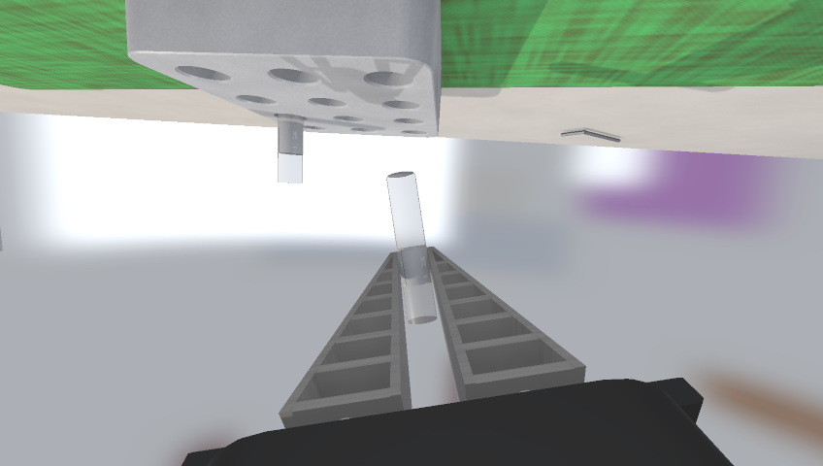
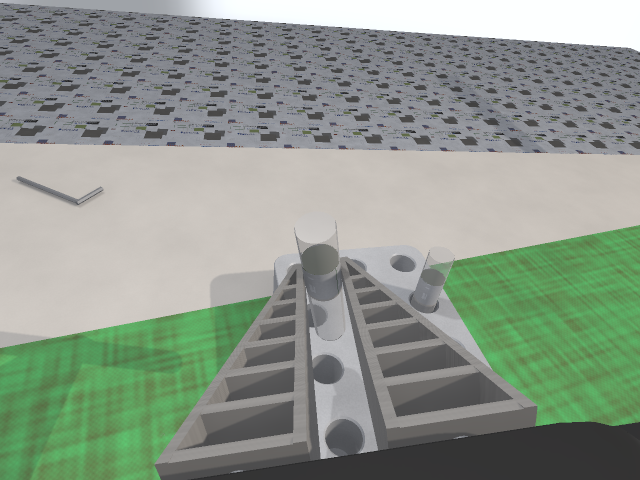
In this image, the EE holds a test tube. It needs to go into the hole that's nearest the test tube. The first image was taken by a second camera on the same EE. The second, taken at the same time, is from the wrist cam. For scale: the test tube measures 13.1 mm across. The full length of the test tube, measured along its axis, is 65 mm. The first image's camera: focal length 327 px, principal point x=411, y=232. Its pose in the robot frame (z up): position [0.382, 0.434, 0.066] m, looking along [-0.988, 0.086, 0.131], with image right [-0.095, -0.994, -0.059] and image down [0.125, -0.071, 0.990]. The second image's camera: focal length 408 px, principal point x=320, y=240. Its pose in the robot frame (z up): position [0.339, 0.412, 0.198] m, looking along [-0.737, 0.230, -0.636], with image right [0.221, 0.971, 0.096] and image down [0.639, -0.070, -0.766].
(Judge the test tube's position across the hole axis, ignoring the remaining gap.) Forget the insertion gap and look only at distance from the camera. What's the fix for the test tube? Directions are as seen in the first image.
Move it toward the camera.
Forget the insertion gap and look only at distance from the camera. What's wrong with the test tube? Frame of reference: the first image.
Too far from the camera.
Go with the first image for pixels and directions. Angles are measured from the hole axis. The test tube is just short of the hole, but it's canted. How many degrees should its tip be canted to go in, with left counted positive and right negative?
-11.5°
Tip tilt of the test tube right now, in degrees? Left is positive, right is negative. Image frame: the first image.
+11.5°
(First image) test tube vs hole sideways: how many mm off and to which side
1 mm, right
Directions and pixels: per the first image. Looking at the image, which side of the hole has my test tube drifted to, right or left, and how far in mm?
Right, 1 mm
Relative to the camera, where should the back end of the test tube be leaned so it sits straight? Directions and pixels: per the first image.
Away from the camera
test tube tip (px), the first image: x=400, y=174
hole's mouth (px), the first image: x=401, y=106
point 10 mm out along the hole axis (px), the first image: x=400, y=130
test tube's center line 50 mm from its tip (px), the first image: x=417, y=286
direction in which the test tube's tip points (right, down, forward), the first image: [-0.15, -0.99, 0.02]
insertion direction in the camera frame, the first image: [0.06, -0.99, -0.13]
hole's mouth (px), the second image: x=325, y=367
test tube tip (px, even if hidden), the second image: x=330, y=327
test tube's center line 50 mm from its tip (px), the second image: x=319, y=256
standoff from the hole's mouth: 29 mm
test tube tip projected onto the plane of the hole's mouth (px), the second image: x=323, y=366
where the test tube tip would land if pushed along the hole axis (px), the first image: x=404, y=106
